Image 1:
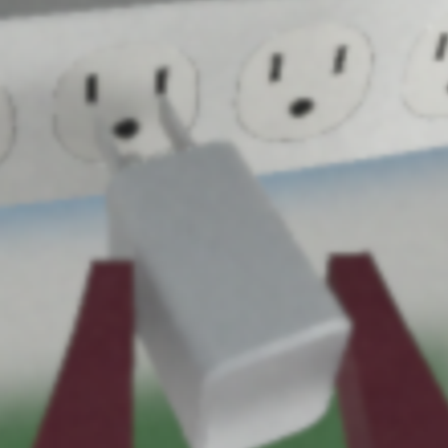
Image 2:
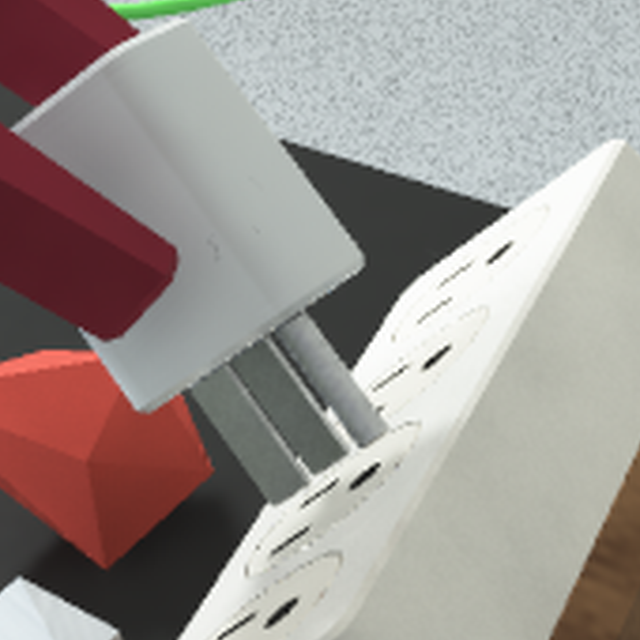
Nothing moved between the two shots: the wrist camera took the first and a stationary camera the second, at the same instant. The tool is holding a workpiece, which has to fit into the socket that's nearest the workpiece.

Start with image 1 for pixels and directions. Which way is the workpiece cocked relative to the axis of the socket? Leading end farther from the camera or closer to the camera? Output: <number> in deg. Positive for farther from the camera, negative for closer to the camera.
-4

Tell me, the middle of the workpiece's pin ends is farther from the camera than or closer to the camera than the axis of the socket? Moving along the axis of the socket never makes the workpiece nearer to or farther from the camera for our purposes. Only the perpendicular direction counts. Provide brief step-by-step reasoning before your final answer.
Image 1: leading end at [129, 137], socket at [126, 106]
Image 2: leading end at [342, 462], socket at [331, 498]
Let g be the gap along the axis, d the offset away from image 1's camera, and s the offset to the right in image 1
s ≈ -0.9 mm
In image 1 it looks 5.7 mm out along the axis: 0.69 g + 0.73 d = 5.7
In image 2 it looks 2.5 mm out along the axis: 0.98 g - 0.07 d + 0.18 s = 2.5
Solving: g = 3.1 mm, d = 4.9 mm
=> Farther
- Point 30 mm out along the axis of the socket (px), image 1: [159, 229]
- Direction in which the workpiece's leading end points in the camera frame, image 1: [-0.37, -0.57, 0.73]
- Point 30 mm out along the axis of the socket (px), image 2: [173, 327]
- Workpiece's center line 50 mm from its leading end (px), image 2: [115, 146]
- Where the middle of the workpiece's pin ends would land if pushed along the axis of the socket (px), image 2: [359, 480]
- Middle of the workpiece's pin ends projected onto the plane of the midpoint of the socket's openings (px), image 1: [127, 126]

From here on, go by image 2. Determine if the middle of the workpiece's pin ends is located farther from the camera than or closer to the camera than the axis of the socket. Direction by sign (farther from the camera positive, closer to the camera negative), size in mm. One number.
-2.7

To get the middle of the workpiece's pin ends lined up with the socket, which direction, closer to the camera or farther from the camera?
Farther
